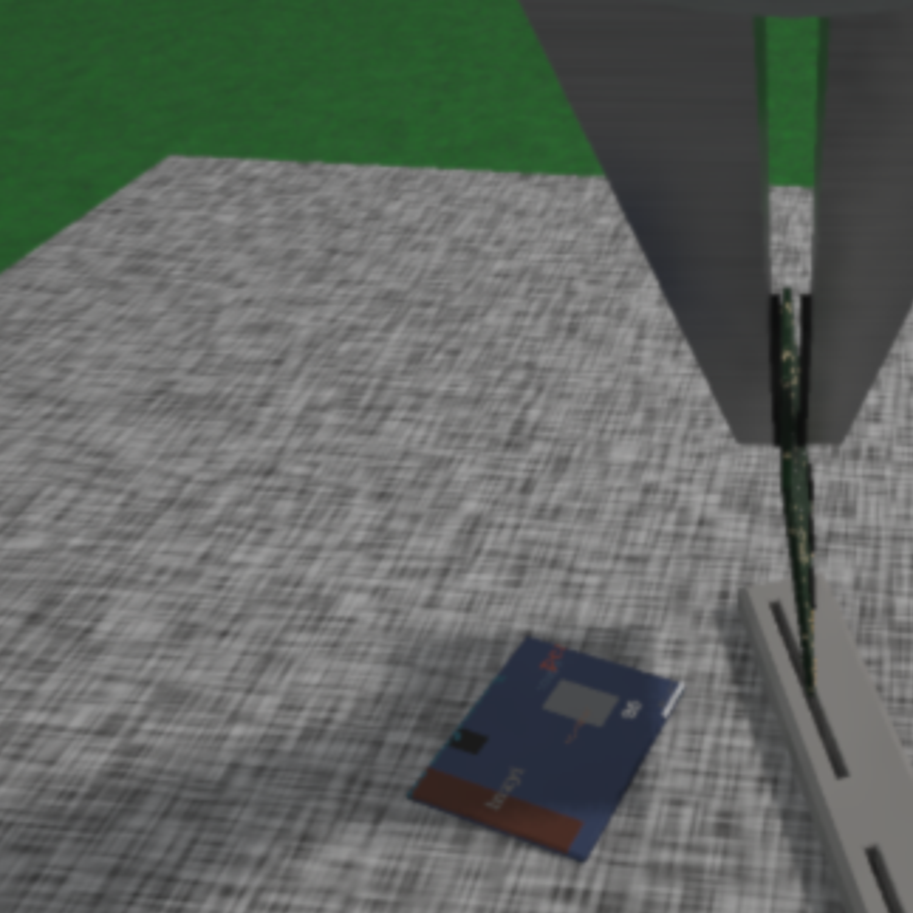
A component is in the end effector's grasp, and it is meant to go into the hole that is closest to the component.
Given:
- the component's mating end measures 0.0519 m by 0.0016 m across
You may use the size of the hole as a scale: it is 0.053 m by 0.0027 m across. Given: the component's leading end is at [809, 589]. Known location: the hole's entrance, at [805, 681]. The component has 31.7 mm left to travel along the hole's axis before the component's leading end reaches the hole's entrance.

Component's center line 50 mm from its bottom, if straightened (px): [815, 388]
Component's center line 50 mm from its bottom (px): [789, 409]

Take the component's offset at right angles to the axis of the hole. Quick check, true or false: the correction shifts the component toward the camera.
False

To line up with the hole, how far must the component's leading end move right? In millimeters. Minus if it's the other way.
0
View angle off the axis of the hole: 40.3 degrees

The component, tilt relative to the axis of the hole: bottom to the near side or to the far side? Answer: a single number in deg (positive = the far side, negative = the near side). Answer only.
6.8

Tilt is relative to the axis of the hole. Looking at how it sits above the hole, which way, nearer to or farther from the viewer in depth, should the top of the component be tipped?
Away from the viewer

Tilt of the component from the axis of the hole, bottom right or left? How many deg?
Right, 4.9 degrees
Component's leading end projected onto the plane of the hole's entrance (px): [807, 689]

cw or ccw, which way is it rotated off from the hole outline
cw
